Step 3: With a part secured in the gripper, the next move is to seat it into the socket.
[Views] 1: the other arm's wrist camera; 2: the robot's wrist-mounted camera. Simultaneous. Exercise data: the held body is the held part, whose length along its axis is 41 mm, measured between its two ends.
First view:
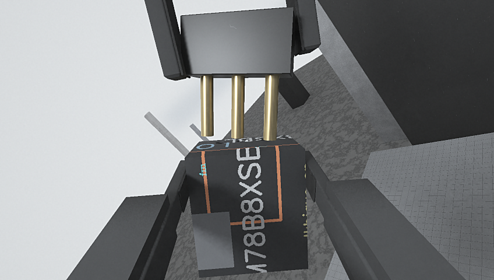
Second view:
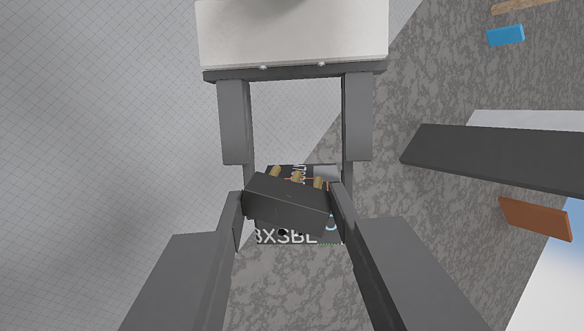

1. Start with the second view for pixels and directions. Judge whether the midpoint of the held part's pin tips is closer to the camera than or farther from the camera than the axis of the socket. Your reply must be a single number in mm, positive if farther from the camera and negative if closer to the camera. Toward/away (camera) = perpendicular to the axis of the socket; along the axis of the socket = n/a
-45.2
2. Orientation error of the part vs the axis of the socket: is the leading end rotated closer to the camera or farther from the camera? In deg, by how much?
closer, 2°
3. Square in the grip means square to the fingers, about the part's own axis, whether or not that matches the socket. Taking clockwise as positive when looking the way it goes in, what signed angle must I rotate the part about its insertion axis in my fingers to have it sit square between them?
-16°
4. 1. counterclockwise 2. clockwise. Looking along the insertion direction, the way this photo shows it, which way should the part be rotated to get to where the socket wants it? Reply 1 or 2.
1
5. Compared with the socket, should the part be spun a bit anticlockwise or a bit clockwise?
anticlockwise
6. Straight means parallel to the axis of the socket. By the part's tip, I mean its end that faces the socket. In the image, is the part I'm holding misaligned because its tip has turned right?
Yes
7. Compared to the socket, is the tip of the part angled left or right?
Right.
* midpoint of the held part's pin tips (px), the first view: (237, 137)
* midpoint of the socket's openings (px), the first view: (242, 140)
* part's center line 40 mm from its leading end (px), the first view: (239, 21)
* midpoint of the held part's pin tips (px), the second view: (297, 174)
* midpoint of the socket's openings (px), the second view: (299, 232)
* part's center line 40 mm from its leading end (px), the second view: (283, 213)
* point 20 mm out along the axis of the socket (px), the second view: (298, 253)
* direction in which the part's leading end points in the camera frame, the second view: [0.17, -0.38, 0.91]
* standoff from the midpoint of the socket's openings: 10.0 mm
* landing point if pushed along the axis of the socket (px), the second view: (298, 167)
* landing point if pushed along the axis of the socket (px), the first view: (239, 163)
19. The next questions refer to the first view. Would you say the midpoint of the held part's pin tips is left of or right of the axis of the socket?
left
